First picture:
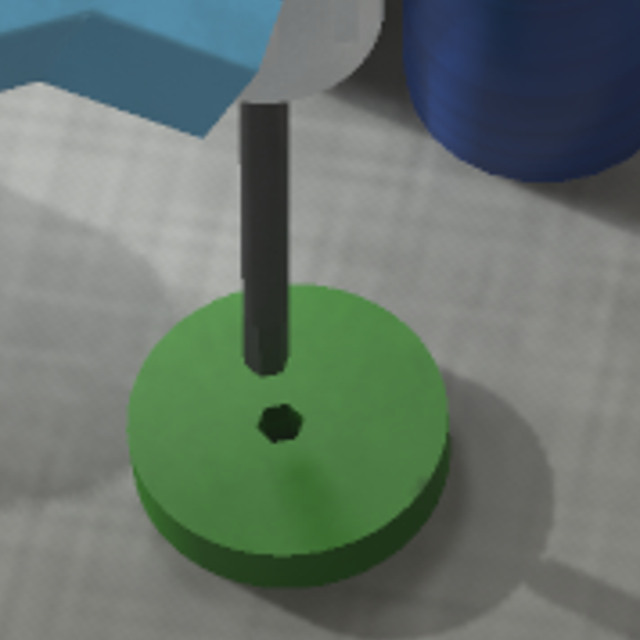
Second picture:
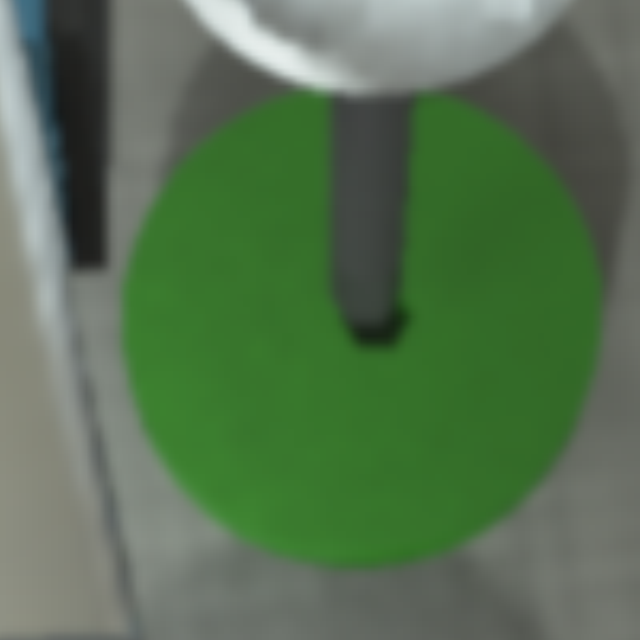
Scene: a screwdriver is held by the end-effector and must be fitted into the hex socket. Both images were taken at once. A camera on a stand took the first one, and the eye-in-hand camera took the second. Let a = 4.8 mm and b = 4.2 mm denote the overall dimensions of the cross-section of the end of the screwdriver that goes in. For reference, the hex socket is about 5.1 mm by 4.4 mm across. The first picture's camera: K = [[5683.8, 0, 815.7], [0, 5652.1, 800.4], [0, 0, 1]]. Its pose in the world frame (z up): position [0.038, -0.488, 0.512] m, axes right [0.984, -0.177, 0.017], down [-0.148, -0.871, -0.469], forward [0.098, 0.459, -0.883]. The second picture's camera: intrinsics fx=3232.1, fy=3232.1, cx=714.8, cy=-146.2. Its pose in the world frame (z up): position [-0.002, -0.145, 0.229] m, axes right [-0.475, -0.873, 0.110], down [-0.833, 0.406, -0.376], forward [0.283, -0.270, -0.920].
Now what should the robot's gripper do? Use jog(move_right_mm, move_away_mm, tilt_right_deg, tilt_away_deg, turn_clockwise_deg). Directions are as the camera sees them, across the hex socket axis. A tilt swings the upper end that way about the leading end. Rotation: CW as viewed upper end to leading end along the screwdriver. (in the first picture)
jog(0.6, -1.2, -3, 2, 2)
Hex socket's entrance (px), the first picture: [280, 423]
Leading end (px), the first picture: [266, 360]
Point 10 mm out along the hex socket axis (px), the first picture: [274, 372]
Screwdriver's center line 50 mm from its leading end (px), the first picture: [264, 87]
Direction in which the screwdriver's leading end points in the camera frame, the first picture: [-0.08, 0.45, 0.89]
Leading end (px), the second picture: [365, 294]
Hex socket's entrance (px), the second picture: [376, 316]
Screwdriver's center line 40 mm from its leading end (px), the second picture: [373, 67]
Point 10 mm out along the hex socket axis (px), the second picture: [378, 280]
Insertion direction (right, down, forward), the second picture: [-0.11, 0.38, 0.92]
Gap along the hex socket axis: 0.011 m
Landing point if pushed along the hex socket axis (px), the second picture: [363, 332]
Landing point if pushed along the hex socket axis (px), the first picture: [273, 414]

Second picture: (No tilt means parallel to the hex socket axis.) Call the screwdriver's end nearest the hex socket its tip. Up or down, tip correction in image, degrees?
Up 3.8°

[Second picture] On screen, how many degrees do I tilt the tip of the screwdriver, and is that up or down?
3.8°, up
